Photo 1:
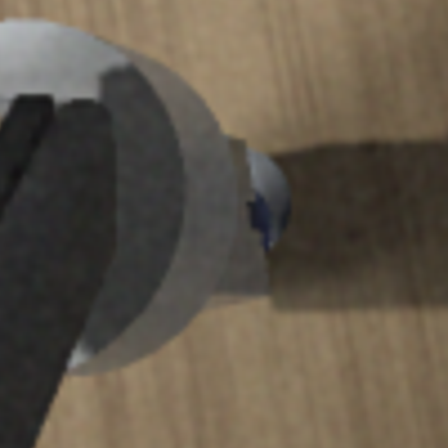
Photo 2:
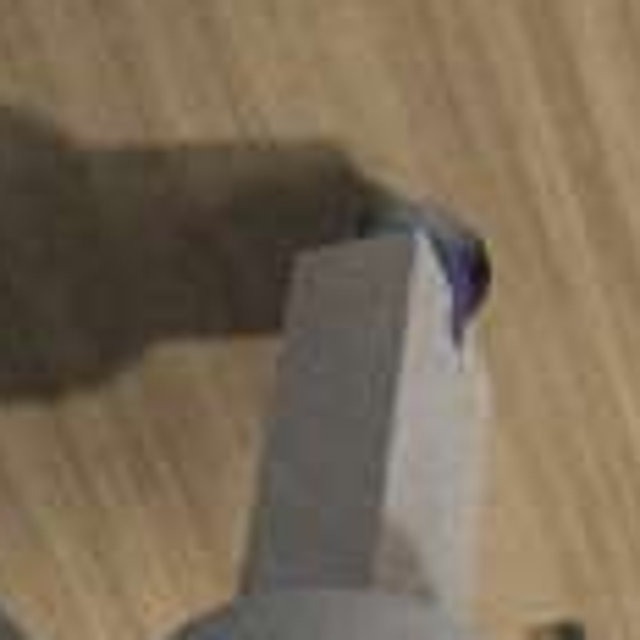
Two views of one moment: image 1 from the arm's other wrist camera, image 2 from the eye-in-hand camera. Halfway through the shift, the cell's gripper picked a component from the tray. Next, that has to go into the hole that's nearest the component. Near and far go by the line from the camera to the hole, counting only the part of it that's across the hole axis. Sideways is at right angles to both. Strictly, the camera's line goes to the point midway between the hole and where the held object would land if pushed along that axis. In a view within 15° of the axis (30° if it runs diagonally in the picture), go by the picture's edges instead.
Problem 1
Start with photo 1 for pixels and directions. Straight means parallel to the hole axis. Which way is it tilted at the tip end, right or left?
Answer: right

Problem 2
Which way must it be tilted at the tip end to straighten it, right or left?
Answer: left

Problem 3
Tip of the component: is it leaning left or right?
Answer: Right.

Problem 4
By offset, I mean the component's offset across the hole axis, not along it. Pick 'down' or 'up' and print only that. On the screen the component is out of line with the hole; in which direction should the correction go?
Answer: up

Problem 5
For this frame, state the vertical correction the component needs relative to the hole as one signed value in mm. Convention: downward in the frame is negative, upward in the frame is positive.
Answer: +1.6 mm

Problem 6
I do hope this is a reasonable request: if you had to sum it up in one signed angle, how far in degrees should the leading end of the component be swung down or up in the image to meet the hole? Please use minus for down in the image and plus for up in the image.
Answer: +7.0°
